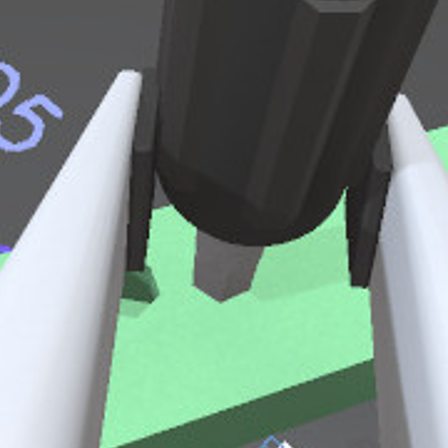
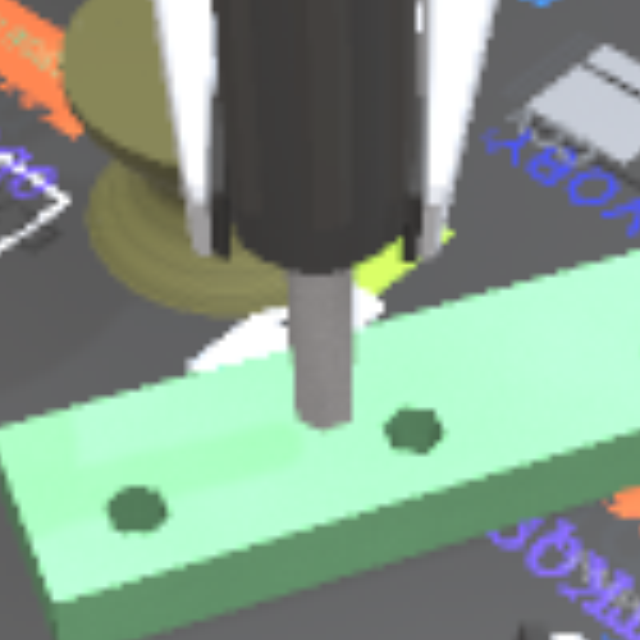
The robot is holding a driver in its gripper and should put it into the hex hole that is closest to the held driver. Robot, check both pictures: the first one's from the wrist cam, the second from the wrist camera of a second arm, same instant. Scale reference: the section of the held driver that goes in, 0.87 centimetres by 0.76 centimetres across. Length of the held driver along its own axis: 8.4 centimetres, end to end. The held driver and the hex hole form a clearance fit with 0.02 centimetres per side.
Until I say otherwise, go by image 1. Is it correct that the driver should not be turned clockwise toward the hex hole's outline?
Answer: Yes
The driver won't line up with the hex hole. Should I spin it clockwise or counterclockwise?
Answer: Spin it 23° counterclockwise.
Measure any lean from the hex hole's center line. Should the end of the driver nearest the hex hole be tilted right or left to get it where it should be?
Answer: right
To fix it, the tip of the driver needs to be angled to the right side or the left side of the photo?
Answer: It needs to be angled to the right side.
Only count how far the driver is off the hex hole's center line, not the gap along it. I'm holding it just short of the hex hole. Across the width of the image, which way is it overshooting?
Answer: To the right.
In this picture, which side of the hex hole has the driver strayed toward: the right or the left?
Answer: It has strayed toward the right.
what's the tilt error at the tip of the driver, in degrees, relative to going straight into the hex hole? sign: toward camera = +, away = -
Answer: -7°
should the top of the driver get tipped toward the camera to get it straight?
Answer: no
